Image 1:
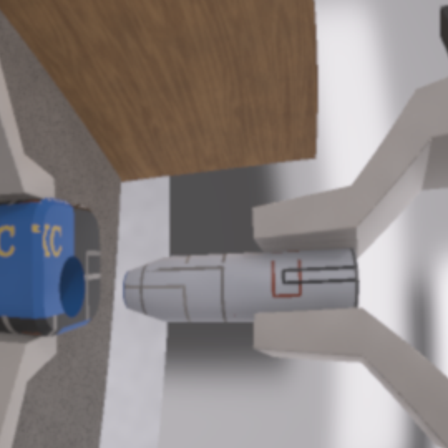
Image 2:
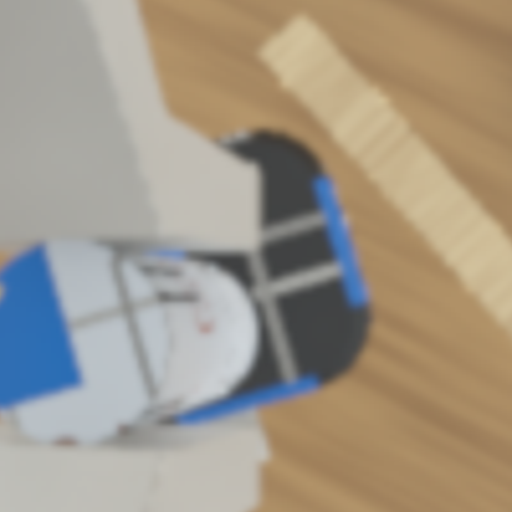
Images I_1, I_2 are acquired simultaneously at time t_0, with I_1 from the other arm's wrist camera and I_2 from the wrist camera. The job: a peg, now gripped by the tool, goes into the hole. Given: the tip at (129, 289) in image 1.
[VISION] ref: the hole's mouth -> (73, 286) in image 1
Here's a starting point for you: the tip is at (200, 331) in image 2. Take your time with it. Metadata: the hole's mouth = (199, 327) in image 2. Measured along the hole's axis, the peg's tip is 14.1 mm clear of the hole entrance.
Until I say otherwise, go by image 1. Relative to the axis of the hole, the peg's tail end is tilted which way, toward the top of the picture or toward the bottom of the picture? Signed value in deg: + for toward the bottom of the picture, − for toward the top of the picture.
-1
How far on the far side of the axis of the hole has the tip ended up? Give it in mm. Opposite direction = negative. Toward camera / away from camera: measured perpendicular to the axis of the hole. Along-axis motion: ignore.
2.1
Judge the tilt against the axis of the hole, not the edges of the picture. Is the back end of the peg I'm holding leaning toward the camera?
Yes.
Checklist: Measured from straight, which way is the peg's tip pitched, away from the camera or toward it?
The tip is pitched 2° away from the camera.
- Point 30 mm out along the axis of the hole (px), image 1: (192, 288)
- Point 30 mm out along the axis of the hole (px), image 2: (156, 336)
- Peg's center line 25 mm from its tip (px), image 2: (151, 335)
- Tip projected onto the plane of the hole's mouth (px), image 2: (217, 327)
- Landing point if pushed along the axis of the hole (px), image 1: (76, 288)
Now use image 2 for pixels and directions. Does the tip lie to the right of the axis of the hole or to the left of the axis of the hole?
Right
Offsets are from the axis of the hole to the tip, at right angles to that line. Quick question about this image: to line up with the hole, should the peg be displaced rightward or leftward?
It should be displaced leftward.
